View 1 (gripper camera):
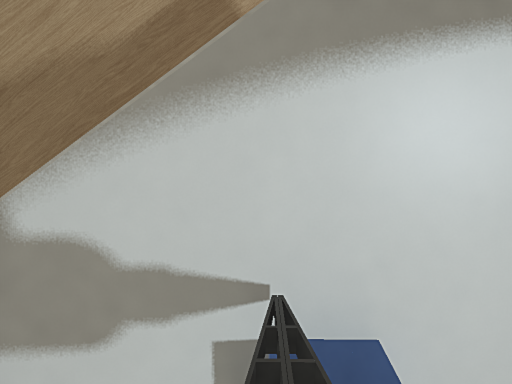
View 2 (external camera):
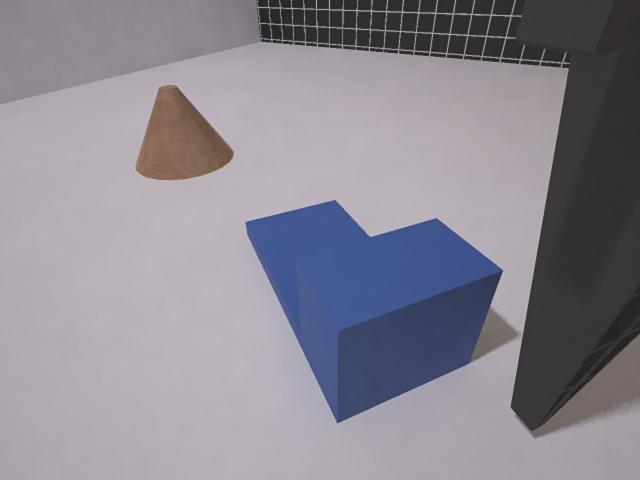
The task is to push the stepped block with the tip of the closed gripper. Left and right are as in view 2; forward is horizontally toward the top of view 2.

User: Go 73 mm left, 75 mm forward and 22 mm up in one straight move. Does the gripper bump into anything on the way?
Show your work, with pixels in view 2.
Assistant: Path of the gripper's tip: [526, 415] to [308, 233]
Height above the table: 10 mm to 32 mm
After 24 mm, a finger hits the stepped block at [493, 167].
Answer: Yes
